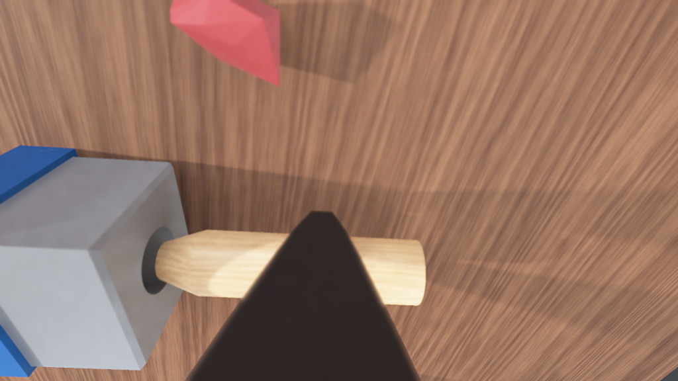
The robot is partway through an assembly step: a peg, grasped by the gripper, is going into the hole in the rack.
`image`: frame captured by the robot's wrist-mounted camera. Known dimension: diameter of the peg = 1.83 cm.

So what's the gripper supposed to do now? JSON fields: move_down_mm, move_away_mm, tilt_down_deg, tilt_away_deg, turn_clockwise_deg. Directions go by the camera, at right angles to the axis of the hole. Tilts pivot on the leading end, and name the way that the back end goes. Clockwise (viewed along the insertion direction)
{"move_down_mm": -0.1, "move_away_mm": 0.1, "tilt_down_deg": 0, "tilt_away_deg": 0, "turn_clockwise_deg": 0}
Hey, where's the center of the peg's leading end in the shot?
[165, 260]
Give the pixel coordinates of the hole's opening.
[159, 259]
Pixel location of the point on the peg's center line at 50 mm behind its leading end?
[341, 268]
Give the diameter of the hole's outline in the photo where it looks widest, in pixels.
69 px
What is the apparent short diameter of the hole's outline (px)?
32 px
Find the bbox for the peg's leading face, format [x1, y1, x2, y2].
[155, 241, 173, 279]
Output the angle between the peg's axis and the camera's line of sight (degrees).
66°
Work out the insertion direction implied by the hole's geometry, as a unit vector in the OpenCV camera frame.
[-1.00, -0.05, -0.03]
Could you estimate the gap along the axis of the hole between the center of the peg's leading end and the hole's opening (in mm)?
1 mm
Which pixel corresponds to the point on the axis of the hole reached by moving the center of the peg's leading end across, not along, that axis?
[165, 260]
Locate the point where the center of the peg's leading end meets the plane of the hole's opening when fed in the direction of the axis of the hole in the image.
[159, 260]
